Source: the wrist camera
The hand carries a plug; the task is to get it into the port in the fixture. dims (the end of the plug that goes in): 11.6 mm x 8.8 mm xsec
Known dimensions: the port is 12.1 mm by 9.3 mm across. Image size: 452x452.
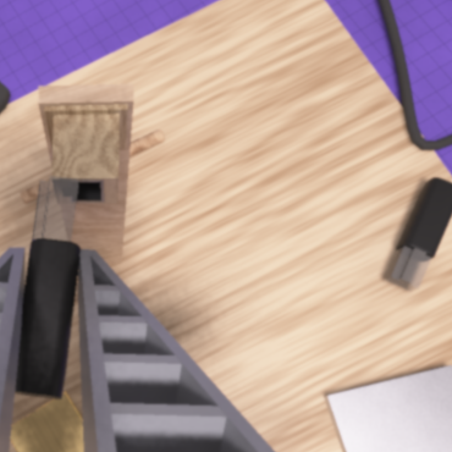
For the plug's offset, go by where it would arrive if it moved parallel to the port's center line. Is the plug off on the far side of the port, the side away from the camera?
No

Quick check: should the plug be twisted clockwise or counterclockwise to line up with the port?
counterclockwise

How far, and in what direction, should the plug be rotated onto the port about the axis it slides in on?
6 degrees counterclockwise

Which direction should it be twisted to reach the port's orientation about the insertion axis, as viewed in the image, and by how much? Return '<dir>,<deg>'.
counterclockwise,6

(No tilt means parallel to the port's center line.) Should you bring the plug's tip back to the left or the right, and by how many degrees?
The left, 6°

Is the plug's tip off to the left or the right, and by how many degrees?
The right, 6°

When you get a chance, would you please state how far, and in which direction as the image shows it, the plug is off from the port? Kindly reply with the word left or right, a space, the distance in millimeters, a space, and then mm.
left 5 mm

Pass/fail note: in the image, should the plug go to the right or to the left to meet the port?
To the right

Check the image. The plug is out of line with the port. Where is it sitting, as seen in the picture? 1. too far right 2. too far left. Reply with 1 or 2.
2
